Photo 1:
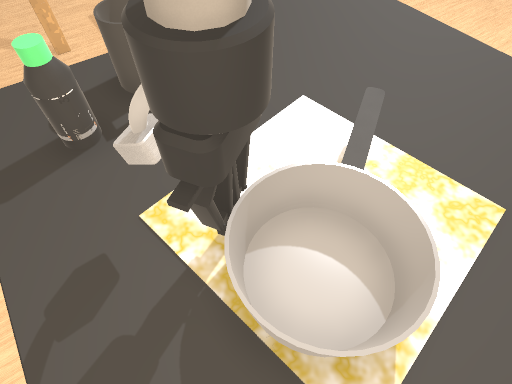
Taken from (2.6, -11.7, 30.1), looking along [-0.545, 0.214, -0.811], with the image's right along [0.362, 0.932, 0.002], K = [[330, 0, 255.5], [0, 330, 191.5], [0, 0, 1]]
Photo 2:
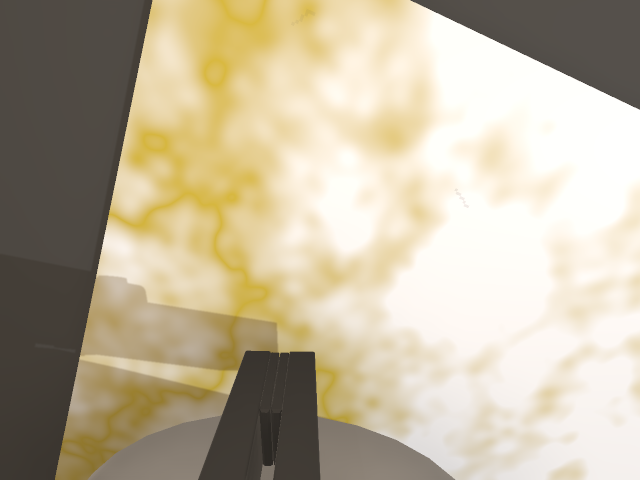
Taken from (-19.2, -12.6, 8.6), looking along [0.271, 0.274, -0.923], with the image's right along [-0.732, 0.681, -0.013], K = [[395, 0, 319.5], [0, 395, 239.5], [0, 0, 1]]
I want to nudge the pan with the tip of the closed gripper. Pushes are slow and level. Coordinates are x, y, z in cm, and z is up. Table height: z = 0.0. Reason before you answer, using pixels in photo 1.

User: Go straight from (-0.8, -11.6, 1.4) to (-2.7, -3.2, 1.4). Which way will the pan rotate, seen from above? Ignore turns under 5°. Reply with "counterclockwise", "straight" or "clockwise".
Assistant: Center of mass: (323, 254)
Path: (240, 378) to (326, 313)
Looking along the push, its line passes 4.1 cm right of the center of mass.
Pushing on the right turns it counterclockwise.
Answer: counterclockwise
